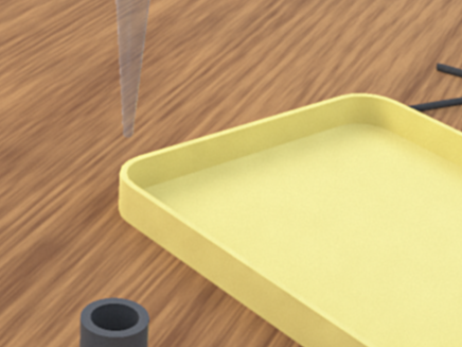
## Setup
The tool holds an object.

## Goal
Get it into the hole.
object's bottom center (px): (127, 135)
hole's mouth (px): (114, 316)
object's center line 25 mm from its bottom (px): (132, 16)
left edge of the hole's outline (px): (90, 316)
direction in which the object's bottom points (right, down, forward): [-0.07, 0.87, 0.48]
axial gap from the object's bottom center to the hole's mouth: 41 mm
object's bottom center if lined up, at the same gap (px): (122, 143)
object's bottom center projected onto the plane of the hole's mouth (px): (120, 306)
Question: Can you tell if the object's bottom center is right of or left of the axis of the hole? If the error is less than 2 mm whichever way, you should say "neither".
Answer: neither
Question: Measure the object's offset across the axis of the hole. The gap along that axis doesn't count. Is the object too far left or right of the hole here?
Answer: right
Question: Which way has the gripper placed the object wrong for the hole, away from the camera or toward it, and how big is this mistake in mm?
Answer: Away from the camera, 4 mm.
